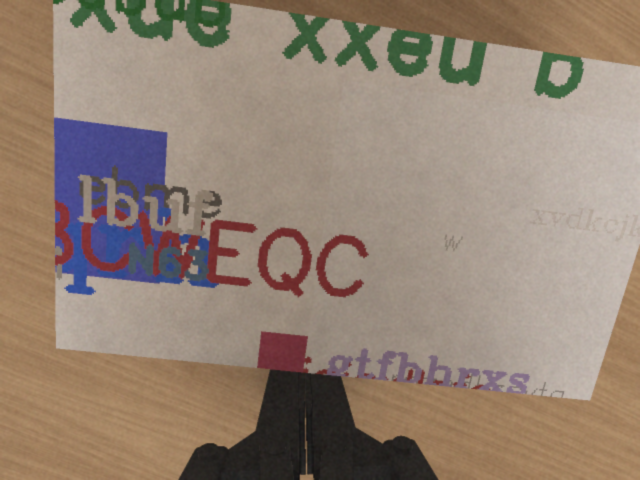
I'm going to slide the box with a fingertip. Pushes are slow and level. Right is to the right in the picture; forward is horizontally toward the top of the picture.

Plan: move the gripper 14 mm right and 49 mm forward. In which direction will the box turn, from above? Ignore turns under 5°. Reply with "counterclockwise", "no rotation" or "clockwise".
counterclockwise

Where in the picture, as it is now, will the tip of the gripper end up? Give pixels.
(353, 244)
